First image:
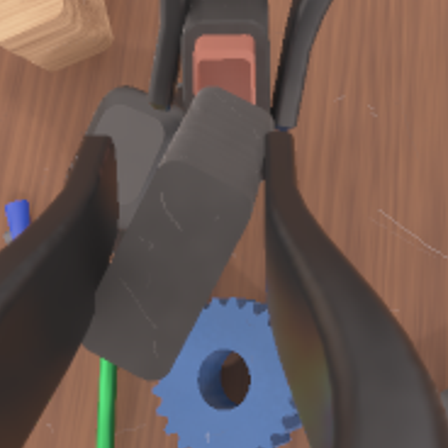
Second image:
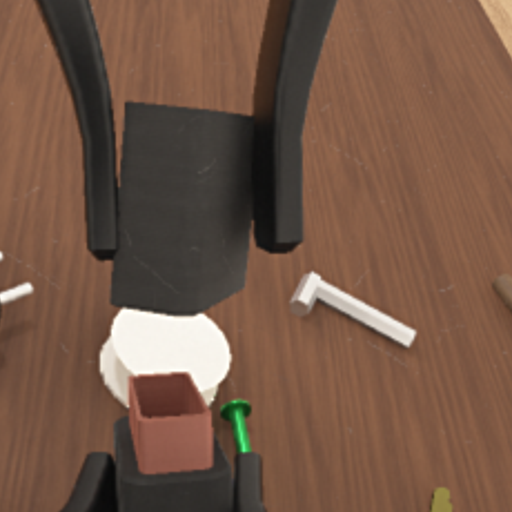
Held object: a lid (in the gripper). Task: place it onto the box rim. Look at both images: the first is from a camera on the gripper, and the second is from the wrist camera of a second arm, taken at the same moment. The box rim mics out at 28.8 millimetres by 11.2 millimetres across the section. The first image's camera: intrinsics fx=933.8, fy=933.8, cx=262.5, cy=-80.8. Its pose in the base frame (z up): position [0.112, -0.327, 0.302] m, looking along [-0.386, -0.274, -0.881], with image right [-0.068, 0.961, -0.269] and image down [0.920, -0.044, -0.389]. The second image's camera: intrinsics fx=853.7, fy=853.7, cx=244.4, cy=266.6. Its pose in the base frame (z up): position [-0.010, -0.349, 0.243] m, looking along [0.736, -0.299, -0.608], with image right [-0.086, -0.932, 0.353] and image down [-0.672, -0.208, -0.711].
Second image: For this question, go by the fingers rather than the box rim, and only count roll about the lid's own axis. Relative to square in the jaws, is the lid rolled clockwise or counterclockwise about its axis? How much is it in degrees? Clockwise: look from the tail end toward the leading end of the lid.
clockwise, 27 degrees

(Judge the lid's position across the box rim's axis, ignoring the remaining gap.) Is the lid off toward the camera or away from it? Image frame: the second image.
away

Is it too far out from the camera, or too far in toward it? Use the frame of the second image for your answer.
Too far out from the camera, 2.7 mm.

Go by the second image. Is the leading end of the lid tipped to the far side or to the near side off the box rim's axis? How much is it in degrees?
far side, 3 degrees

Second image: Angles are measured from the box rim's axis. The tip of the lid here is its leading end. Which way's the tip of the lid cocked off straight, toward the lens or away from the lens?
Away

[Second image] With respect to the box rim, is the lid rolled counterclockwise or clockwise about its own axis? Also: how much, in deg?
clockwise, 27 degrees
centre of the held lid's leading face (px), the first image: (201, 177)
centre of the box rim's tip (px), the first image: (225, 123)
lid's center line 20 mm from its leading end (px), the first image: (178, 235)
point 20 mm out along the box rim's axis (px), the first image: (221, 176)
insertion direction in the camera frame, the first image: [0.00, -0.22, 0.98]
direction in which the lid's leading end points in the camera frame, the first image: [0.11, -0.16, 0.98]
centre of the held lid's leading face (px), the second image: (182, 295)
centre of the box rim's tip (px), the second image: (166, 394)
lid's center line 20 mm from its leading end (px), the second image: (193, 174)
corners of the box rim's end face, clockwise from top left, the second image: (126, 375), (188, 371), (213, 416), (138, 422)
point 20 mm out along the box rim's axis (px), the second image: (162, 273)
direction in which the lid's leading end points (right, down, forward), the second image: [-0.10, 0.98, 0.16]
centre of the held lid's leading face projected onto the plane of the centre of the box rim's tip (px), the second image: (185, 388)
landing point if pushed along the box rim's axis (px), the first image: (207, 135)

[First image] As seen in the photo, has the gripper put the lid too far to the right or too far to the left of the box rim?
It has put it too far to the left.

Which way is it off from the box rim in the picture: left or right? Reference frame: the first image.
Left

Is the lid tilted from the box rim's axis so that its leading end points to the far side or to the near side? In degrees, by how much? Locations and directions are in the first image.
far side, 3 degrees

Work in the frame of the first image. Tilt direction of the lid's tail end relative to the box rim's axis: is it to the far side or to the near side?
near side
